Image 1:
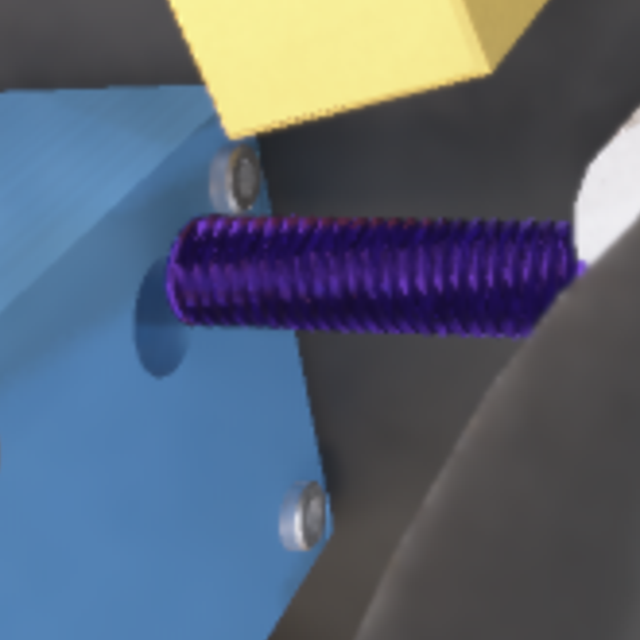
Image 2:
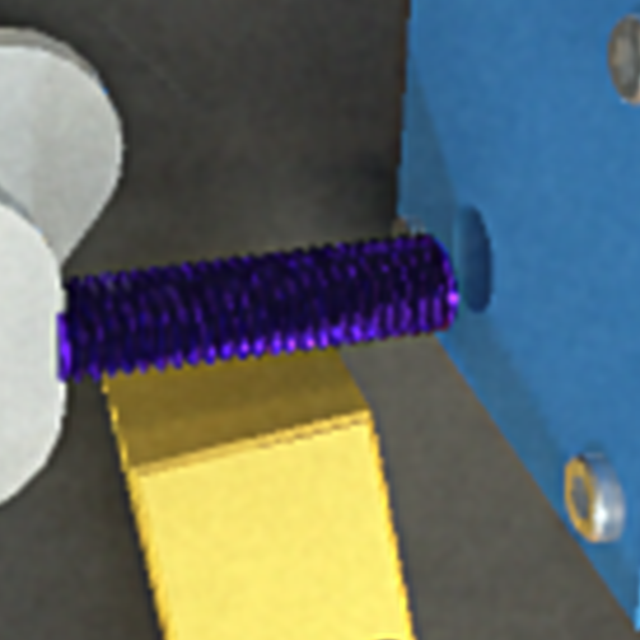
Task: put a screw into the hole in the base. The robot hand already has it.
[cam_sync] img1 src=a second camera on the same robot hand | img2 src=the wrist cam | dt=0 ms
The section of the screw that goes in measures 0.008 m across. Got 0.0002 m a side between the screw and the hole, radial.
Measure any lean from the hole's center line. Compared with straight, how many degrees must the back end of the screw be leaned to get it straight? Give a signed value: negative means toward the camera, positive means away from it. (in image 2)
+5.9°
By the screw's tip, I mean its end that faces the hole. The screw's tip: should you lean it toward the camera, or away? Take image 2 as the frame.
toward
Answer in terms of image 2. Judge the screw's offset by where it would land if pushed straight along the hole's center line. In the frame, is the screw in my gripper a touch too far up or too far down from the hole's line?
down
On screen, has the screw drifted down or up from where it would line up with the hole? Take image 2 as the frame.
Down
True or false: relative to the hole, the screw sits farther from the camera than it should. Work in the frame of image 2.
True
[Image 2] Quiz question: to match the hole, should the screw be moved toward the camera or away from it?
Toward it
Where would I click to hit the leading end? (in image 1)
(197, 269)
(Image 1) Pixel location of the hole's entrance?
(165, 315)
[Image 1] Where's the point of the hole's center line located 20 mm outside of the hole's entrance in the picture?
(437, 309)
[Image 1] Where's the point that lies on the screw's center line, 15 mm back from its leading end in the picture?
(387, 275)
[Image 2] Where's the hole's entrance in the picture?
(472, 258)
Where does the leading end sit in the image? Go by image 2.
(436, 281)
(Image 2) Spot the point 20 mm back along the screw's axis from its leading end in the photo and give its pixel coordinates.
(193, 313)
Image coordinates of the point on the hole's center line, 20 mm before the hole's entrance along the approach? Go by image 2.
(216, 269)
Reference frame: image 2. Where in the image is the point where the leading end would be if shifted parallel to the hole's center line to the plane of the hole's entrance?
(462, 280)
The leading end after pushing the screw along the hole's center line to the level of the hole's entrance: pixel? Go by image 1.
(168, 270)
